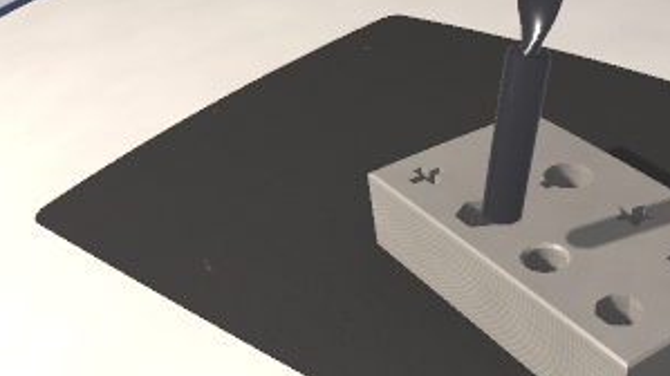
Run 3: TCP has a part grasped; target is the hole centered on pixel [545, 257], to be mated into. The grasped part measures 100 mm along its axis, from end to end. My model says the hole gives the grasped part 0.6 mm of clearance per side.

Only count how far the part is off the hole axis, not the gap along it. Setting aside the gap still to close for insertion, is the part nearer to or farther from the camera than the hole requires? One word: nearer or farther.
nearer

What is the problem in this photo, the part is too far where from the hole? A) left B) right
A

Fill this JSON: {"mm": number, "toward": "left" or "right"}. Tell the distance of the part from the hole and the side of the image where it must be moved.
{"mm": 11, "toward": "right"}

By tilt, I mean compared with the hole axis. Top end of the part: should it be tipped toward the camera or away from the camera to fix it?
toward

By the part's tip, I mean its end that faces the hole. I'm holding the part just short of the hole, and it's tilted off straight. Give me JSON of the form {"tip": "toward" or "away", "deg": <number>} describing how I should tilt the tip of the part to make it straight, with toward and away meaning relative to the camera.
{"tip": "away", "deg": 5}

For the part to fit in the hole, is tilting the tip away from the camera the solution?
Yes

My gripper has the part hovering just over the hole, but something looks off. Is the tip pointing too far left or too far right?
Too far left.

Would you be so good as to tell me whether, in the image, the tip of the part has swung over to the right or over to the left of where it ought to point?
It has swung 9° over to the left.
